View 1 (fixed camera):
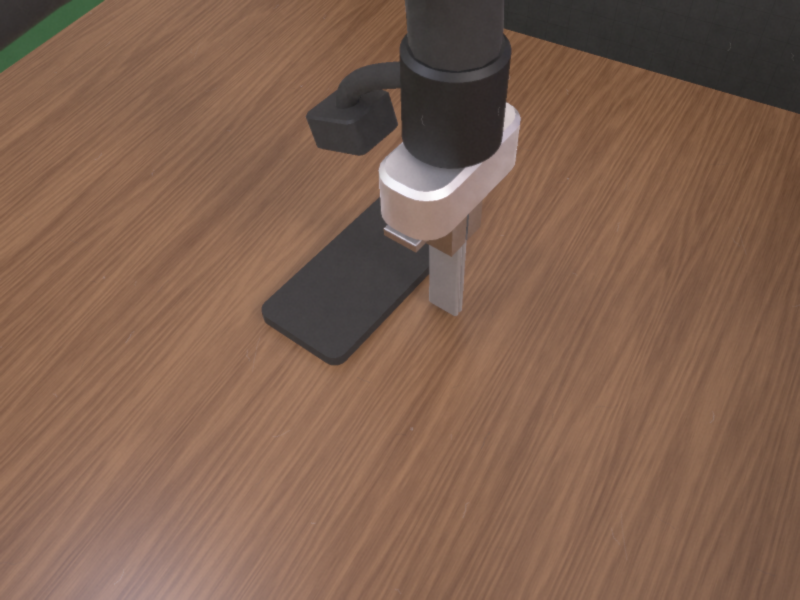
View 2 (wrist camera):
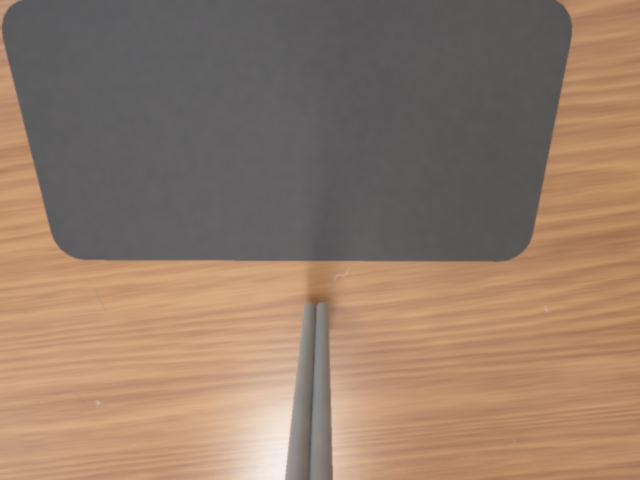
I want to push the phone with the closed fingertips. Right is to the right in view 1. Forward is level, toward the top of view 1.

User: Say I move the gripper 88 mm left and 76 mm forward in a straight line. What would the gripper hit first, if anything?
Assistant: The phone
